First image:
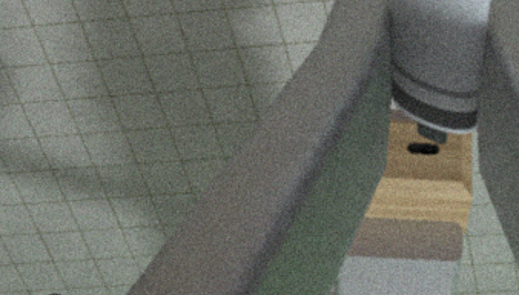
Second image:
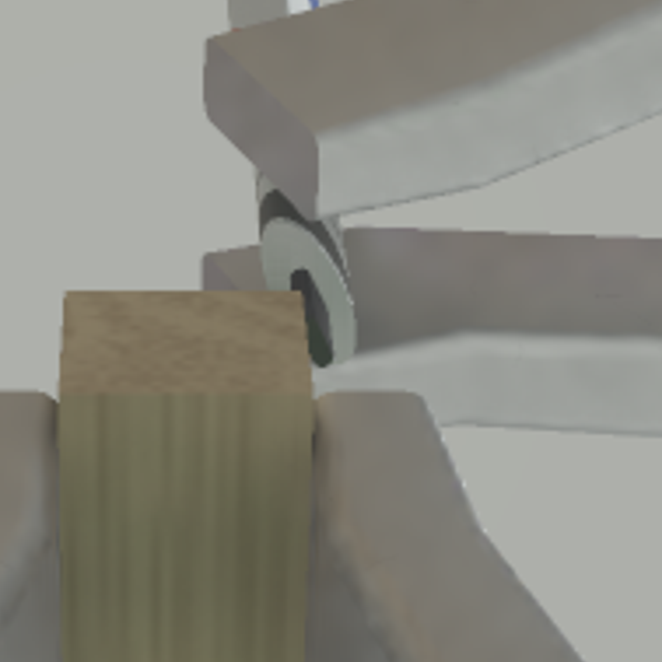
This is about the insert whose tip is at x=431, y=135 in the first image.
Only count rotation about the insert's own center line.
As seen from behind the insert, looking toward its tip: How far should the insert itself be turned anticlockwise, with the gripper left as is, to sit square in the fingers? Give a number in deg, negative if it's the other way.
+25
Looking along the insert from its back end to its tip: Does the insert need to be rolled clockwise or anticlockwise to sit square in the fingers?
anticlockwise
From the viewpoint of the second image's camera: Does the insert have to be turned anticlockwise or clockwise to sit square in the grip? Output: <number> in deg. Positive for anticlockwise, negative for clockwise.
-25
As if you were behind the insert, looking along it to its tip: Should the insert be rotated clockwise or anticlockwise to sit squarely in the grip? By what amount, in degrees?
anticlockwise, 25°
